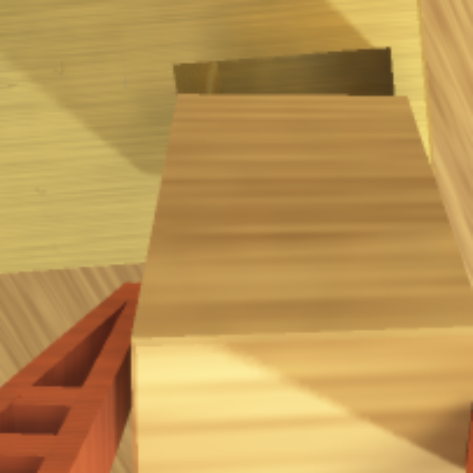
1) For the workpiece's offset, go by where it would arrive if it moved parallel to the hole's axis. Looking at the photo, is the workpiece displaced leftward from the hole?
No
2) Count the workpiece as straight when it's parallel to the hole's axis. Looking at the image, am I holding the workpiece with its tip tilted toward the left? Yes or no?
Yes
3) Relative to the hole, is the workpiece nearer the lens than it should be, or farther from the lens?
Farther
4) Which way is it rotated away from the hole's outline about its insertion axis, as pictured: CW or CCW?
CW
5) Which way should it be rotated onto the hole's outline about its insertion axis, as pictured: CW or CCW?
CCW
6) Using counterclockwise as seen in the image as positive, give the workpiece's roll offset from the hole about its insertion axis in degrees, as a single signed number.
-9.0
